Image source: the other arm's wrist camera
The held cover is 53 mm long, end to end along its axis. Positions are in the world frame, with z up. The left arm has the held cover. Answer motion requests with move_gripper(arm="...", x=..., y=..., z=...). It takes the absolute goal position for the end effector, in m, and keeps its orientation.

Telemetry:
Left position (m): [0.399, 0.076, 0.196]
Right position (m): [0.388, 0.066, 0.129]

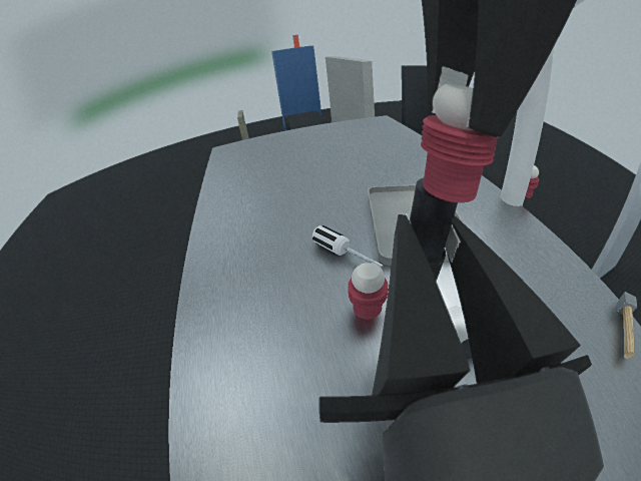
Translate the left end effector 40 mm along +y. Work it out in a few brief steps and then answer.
Now at [0.399, 0.076, 0.196]
Move by [0.000, 0.040, 0.000]
x: 0.399 + 0.000 = 0.399
y: 0.076 + 0.040 = 0.116
z: 0.196 + 0.000 = 0.196
Answer: move_gripper(arm="left", x=0.399, y=0.116, z=0.196)
